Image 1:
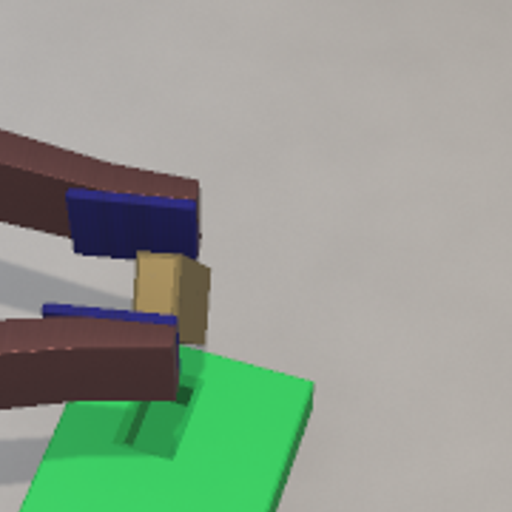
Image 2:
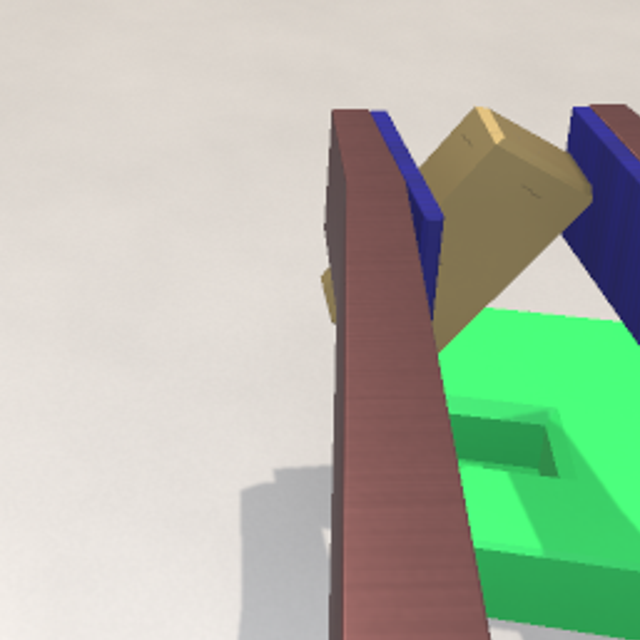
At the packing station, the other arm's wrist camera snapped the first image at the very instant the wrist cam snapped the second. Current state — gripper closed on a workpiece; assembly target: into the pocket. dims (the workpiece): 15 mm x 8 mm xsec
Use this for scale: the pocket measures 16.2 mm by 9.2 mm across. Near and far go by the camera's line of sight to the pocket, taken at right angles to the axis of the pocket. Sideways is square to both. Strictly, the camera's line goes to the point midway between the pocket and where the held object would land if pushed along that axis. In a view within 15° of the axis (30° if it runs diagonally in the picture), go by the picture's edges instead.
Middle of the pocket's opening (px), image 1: (159, 411)
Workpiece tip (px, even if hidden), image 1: (189, 305)
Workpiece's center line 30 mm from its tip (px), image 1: (158, 296)
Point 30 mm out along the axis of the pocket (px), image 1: (152, 327)
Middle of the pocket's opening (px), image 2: (489, 432)
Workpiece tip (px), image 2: (367, 325)
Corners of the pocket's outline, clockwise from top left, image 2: (422, 400), (546, 415), (561, 468), (428, 451)
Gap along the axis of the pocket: 14.4 mm
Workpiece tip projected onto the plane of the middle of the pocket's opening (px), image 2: (360, 411)
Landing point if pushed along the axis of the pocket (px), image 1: (190, 346)

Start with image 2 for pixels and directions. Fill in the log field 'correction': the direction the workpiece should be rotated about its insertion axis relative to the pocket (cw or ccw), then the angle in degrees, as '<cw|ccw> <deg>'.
cw 11.4

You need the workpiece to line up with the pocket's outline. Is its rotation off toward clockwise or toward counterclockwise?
It's off toward counterclockwise.

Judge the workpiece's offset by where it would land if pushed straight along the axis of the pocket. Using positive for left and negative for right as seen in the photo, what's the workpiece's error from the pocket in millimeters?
+16.5 mm

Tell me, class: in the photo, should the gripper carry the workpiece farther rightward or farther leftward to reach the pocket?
It should carry it farther rightward.
